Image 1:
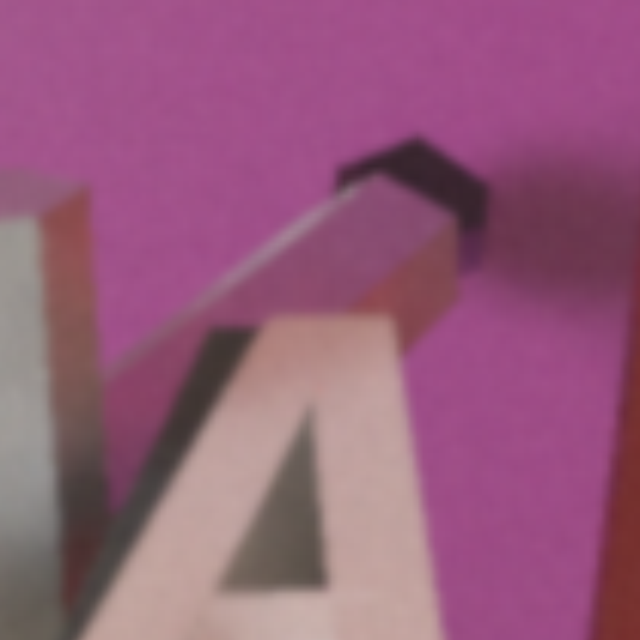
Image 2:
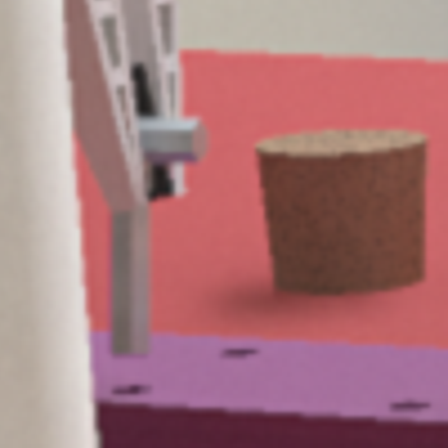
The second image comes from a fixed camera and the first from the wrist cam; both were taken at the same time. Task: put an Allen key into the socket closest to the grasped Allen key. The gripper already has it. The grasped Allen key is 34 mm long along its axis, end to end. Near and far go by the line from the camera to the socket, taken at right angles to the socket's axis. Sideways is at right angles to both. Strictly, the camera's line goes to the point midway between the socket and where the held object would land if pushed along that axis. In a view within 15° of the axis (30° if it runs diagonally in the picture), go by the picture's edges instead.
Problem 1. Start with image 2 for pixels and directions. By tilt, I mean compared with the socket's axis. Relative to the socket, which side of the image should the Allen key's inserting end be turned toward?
Right
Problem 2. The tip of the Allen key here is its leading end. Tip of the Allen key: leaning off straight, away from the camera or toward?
Toward
